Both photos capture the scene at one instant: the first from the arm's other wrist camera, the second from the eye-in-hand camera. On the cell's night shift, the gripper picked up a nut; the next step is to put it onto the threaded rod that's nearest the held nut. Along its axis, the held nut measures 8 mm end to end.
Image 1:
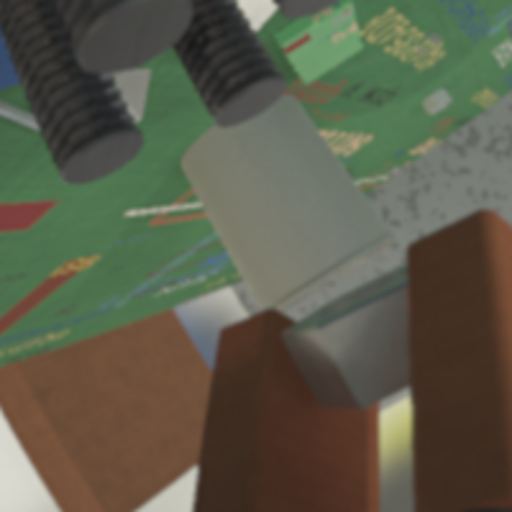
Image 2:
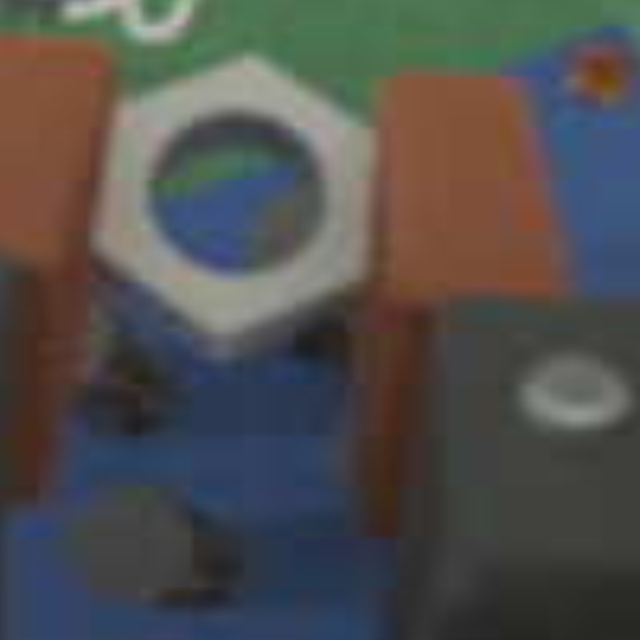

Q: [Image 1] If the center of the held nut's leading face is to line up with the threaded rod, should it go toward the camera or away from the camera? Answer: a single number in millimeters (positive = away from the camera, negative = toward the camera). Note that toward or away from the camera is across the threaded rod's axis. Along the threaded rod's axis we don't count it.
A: 6.4
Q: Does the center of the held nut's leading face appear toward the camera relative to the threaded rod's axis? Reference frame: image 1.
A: Yes
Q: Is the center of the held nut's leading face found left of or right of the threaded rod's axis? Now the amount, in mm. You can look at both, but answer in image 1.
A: Left, 0.8 mm
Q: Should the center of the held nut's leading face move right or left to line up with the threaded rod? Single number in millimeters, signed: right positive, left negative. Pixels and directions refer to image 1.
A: 0.8
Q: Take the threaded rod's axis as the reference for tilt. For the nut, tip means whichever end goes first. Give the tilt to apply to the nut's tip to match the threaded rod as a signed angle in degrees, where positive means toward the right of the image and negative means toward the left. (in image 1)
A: -6°
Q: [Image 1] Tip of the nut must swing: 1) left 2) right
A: 1
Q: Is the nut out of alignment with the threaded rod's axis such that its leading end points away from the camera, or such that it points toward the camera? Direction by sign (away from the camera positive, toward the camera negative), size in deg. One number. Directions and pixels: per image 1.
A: -5
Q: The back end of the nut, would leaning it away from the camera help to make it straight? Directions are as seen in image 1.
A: No
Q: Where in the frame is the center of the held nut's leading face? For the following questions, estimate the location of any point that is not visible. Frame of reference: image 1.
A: (363, 292)
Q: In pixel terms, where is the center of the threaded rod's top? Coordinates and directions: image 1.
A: (252, 104)
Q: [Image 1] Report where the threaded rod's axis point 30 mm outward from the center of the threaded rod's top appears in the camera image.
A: (399, 331)
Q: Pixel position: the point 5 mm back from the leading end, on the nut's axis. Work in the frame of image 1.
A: (387, 336)
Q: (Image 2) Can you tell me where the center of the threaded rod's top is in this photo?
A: (306, 237)
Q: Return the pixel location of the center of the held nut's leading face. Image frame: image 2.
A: (232, 228)
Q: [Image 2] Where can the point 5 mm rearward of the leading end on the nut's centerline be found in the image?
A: (235, 207)
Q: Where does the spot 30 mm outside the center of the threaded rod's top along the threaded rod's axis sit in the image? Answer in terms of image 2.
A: (277, 121)
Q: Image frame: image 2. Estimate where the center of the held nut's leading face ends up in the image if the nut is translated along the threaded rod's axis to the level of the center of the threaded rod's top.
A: (264, 304)
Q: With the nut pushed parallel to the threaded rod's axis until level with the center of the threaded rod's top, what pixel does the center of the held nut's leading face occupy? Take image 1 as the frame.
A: (236, 92)
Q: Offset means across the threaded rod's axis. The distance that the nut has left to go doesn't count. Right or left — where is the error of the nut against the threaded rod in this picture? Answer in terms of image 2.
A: Left
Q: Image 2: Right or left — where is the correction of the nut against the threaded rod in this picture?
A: Right
